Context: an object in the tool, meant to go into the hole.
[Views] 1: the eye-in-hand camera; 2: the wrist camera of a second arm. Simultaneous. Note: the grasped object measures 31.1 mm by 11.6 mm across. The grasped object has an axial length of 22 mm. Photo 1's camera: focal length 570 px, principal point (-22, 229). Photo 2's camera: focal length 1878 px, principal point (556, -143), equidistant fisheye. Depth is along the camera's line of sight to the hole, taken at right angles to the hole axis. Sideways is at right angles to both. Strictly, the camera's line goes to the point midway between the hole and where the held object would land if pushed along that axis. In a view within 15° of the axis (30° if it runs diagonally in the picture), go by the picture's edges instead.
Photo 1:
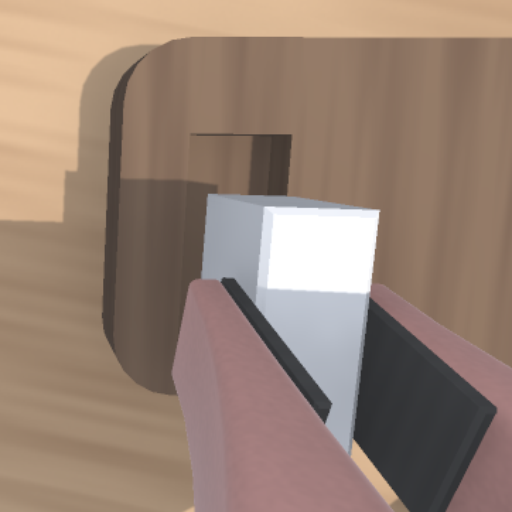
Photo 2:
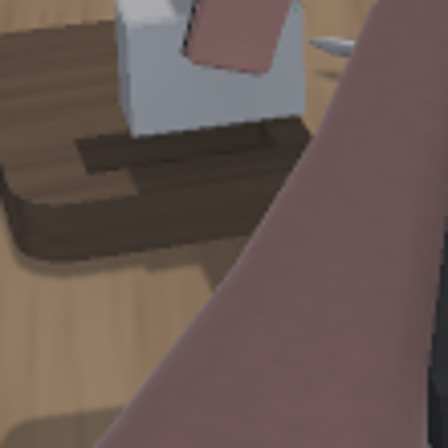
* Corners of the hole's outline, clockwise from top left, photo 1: (190, 133), (292, 134), (274, 356), (177, 353)
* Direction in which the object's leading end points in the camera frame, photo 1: [0.11, -0.13, 0.99]
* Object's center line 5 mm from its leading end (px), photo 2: (211, 88)
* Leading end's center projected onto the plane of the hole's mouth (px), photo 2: (214, 138)
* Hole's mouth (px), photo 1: (232, 247)
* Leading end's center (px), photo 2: (212, 113)
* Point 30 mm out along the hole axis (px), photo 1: (346, 293)
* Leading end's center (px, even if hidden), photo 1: (239, 300)
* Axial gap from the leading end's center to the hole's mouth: 5.0 mm

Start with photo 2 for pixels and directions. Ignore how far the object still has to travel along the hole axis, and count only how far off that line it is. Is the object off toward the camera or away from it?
away

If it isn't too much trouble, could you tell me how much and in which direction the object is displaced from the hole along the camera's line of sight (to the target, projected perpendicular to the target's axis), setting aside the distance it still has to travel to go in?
0.9 mm away from the camera
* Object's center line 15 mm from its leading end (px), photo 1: (281, 331)
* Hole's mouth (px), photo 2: (175, 143)

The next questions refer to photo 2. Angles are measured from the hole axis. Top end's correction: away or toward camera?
away

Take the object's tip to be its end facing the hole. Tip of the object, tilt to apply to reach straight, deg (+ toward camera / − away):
3°
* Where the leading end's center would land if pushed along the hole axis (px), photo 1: (226, 292)

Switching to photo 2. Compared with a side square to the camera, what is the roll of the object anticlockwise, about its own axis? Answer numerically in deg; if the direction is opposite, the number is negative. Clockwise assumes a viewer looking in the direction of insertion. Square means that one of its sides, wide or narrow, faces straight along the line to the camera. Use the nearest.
12

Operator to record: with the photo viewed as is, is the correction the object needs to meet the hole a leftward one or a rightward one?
Leftward

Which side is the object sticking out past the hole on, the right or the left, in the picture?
right
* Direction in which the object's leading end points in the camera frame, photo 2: [-0.04, 0.94, 0.34]
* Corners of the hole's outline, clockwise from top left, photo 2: (73, 138), (257, 113), (278, 146), (87, 174)

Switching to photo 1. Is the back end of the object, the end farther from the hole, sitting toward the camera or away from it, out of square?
Toward the camera

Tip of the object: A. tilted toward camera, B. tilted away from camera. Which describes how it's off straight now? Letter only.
B
